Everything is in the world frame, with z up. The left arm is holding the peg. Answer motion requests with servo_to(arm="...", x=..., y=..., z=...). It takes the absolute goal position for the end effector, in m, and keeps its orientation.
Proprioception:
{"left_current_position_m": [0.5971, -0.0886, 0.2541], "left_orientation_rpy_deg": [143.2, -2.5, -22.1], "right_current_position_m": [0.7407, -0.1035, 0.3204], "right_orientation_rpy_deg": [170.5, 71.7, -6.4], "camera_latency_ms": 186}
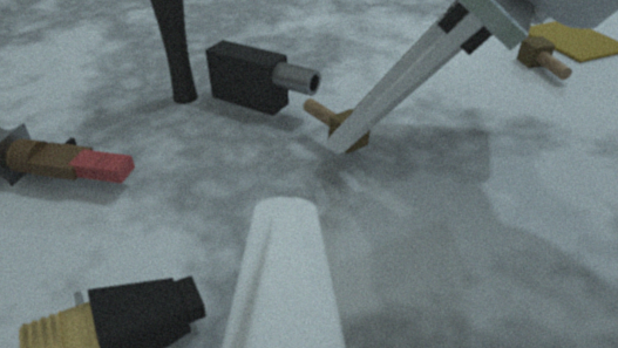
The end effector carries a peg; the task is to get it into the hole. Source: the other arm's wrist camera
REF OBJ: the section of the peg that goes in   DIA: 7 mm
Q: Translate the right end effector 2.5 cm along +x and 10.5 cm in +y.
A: servo_to(arm="right", x=0.7657, y=0.0015, z=0.3204)
